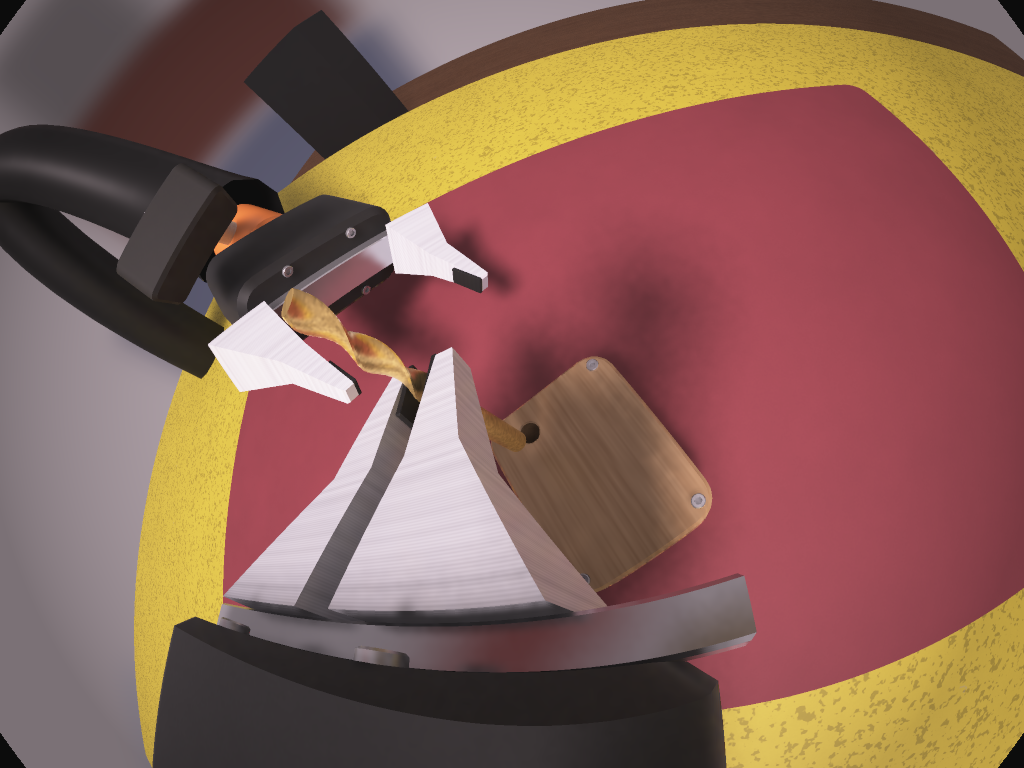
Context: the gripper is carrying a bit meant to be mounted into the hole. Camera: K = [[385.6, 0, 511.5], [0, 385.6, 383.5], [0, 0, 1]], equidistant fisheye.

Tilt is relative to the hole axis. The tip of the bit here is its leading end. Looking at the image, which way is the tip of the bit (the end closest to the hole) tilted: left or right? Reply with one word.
right
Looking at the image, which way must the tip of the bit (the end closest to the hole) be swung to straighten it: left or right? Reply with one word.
left
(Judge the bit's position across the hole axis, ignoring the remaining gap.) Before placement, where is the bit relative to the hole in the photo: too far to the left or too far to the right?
It's too far to the right.
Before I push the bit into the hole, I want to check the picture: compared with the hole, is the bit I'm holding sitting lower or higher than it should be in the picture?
lower
